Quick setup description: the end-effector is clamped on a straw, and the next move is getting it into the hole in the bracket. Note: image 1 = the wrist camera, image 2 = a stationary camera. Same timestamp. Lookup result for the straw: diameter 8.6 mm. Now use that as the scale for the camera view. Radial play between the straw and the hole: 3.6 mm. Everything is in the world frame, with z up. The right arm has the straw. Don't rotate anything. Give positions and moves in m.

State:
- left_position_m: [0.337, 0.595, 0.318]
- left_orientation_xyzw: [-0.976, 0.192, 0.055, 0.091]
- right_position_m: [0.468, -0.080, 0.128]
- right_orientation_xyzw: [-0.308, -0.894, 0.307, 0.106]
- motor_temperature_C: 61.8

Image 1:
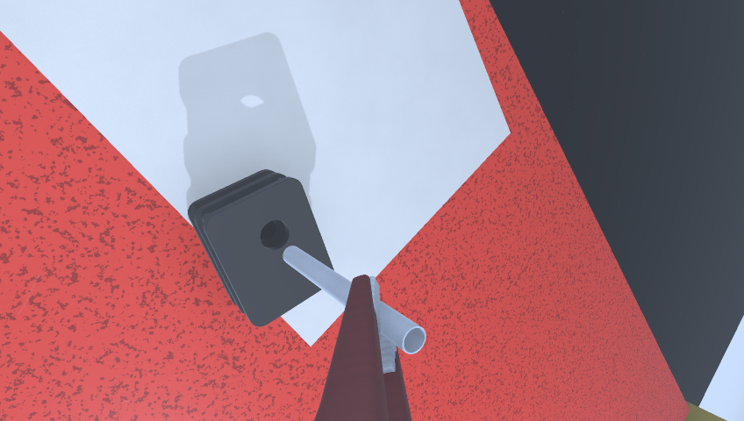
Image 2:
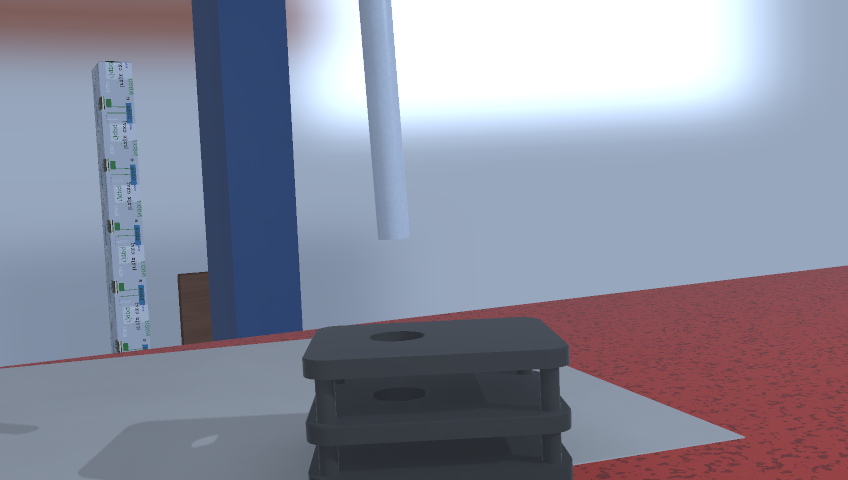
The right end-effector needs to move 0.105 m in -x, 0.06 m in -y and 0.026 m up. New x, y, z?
[0.363, -0.140, 0.154]
